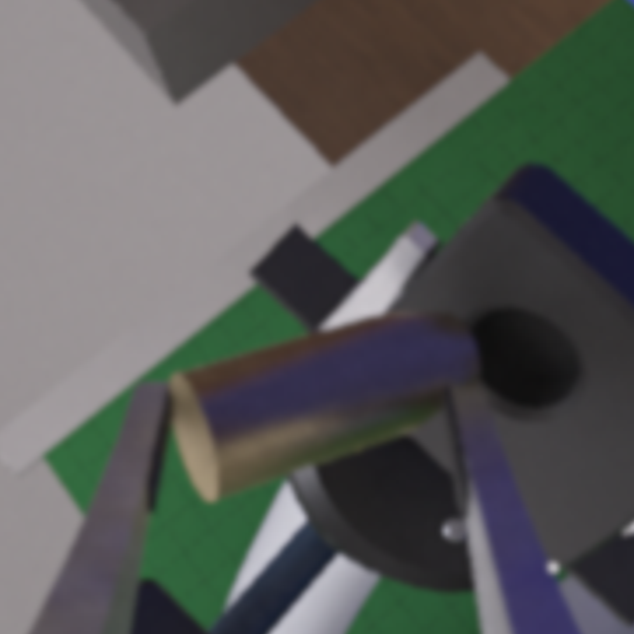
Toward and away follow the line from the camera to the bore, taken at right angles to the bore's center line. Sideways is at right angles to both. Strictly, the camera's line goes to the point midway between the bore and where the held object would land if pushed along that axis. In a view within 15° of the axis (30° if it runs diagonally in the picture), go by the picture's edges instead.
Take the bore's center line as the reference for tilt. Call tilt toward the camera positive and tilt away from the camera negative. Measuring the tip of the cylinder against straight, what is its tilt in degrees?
+17°
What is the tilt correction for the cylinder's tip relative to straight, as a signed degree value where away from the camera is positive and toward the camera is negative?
+17°
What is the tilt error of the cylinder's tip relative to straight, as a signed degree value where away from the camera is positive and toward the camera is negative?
-17°
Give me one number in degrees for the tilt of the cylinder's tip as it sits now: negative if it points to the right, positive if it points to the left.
-31°
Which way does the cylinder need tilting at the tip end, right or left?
Left
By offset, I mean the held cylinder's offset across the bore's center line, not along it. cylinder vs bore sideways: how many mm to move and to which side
8.4 mm, right
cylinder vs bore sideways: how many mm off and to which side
8.4 mm, left
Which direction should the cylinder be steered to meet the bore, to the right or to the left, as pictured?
It should be steered to the right.
